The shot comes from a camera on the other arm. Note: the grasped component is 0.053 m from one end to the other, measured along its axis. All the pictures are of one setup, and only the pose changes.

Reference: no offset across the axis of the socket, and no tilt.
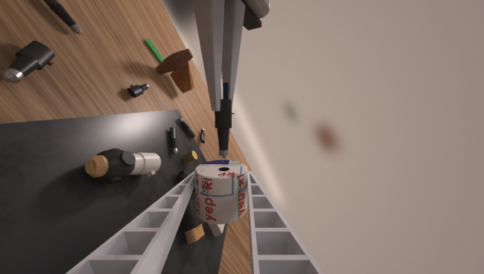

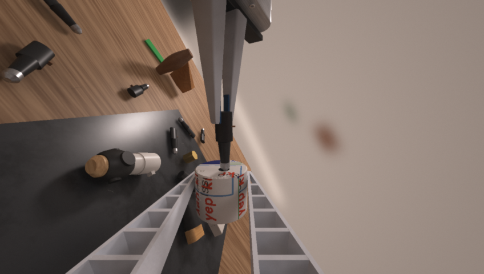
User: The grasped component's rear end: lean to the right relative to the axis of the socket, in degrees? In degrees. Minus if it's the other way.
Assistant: -1

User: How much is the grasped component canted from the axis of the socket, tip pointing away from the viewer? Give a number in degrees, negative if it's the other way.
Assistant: +6
